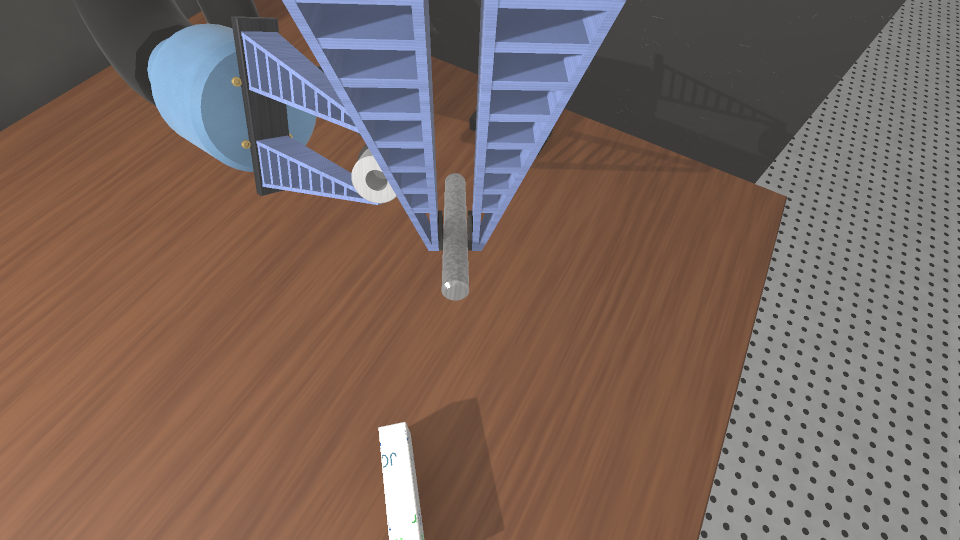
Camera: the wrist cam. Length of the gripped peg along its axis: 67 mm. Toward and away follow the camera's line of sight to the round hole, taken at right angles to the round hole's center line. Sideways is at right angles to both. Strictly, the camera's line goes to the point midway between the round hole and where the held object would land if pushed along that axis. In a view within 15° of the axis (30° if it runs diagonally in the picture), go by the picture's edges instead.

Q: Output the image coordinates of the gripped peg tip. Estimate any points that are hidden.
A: [455, 180]

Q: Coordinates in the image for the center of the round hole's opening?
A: [376, 180]

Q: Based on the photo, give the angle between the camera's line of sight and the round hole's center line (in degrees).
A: 25.8

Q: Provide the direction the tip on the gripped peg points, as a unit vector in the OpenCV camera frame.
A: [-0.04, -0.64, 0.77]

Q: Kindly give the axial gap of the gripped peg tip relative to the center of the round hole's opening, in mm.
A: 7.1

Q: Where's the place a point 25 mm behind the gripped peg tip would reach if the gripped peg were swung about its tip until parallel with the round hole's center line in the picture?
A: [450, 206]

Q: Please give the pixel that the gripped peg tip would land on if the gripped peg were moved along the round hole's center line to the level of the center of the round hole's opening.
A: [456, 174]

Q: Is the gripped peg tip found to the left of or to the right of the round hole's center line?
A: right

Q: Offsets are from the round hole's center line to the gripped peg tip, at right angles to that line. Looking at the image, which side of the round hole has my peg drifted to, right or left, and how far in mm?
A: Right, 30.7 mm

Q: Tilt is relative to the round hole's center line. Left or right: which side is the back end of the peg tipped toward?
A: Right

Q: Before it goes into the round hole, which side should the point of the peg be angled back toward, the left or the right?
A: It should be angled back toward the right.

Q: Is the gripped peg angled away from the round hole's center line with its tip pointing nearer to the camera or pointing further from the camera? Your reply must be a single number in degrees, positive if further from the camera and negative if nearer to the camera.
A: -5.7

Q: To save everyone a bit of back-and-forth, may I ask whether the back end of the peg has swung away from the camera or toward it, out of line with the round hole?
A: Away

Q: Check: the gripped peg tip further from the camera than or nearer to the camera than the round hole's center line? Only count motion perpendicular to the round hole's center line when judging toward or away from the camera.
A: nearer

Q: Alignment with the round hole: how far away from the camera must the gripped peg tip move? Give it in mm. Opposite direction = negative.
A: +16.4
